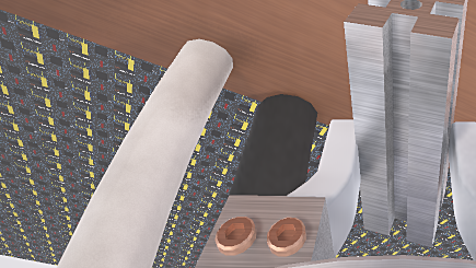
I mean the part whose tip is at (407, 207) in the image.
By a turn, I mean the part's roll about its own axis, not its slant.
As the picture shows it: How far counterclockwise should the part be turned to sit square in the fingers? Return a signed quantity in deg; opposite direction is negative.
+15
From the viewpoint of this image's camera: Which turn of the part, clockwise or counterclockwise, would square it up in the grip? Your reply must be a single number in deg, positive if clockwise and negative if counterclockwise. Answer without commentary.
-15
